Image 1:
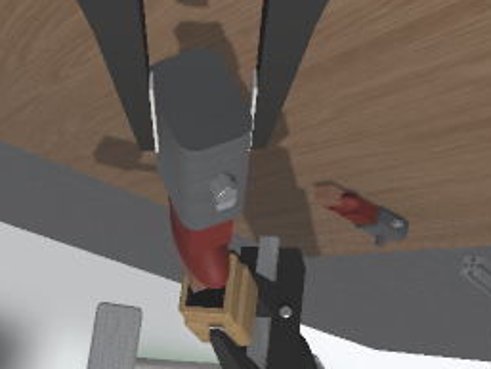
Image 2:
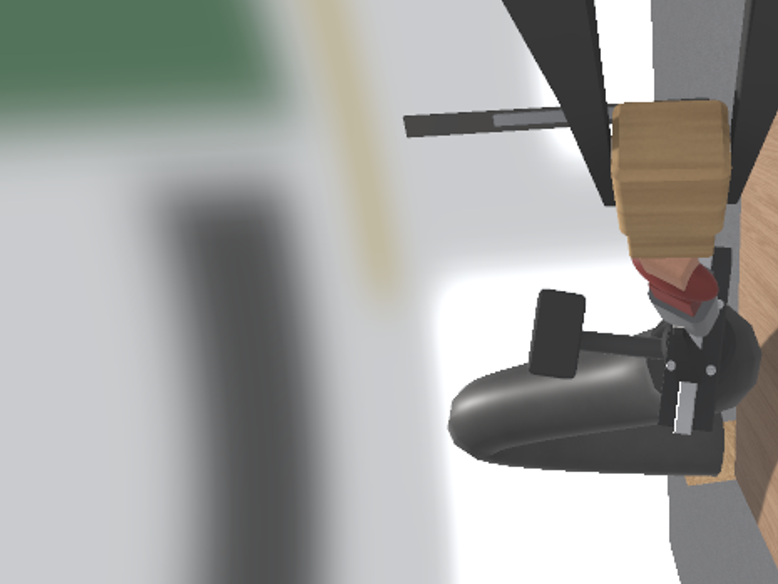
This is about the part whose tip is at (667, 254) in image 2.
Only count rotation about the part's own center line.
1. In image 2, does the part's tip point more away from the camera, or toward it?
toward
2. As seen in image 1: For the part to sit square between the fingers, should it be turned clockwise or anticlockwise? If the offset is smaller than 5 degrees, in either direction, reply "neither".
clockwise
